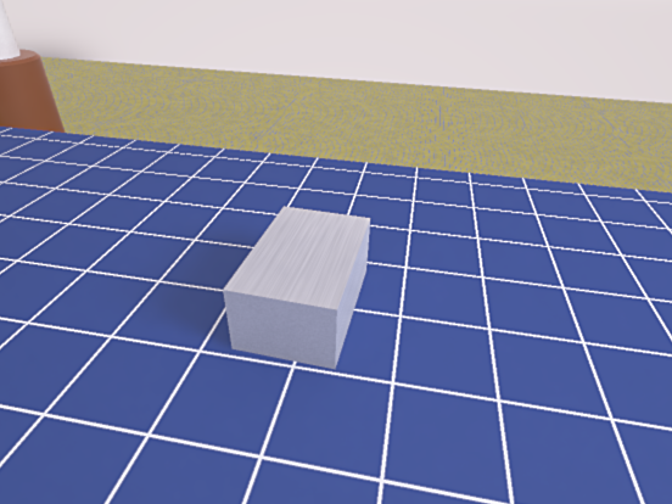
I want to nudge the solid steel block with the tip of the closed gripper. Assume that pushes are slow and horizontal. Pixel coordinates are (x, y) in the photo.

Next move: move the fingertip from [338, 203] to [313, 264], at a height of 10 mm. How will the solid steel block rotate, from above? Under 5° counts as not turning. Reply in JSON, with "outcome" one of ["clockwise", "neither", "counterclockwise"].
{"outcome": "neither"}
